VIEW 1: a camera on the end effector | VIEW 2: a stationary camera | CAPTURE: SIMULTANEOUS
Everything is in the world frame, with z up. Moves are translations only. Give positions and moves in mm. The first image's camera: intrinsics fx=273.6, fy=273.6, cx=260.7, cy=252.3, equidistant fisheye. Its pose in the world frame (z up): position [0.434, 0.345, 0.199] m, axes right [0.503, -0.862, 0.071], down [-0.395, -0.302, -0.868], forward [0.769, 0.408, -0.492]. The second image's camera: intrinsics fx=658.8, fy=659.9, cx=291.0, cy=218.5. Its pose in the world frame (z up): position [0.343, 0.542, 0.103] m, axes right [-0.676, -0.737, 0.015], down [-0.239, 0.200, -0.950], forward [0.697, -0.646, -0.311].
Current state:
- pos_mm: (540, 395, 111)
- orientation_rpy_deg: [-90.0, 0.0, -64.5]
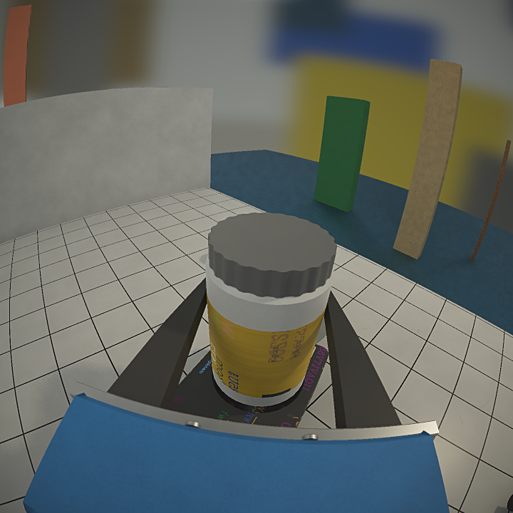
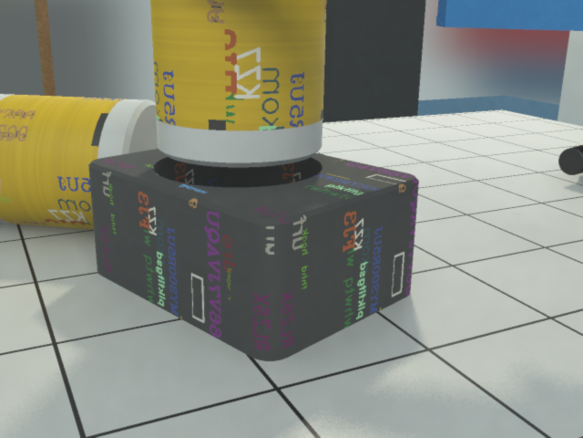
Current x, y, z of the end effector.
(540, 395, 111)

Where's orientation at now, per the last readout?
[-90.0, 0.0, -64.5]

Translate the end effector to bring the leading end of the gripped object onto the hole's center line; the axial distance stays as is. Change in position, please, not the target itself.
(1, 0, 0)

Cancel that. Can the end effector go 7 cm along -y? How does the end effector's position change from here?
(0, -70, 0)
